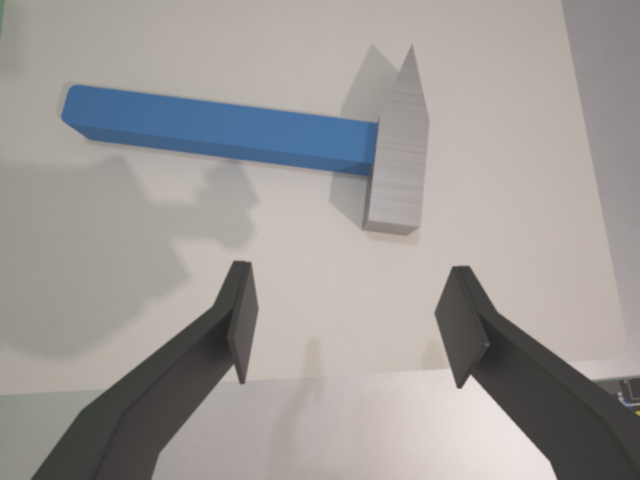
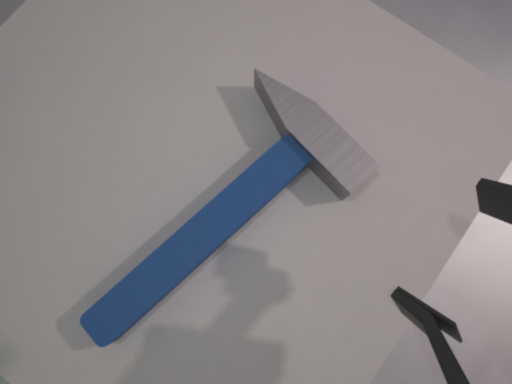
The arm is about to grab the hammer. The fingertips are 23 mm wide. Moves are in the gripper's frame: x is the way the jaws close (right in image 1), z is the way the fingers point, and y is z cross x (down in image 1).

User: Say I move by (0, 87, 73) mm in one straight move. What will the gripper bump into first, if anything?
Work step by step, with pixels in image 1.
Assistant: Path of the gripper's tip: (349, 288) to (332, 292)
Height above the table: 115 mm to 2 mm
After 107 mm, a finger hits the table at (283, 302).
Answer: The table

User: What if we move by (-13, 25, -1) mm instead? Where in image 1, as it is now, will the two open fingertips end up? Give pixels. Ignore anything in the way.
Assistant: (225, 333) and (388, 337)

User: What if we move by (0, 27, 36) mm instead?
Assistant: (274, 266) and (405, 269)

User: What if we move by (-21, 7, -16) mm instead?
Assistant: (177, 342) and (379, 347)

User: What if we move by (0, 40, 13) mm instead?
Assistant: (270, 326) and (410, 329)

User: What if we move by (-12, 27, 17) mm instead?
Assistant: (238, 298) and (383, 302)

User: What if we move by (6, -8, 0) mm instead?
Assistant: (272, 268) and (468, 273)

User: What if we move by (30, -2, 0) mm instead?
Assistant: (352, 284) and (540, 288)
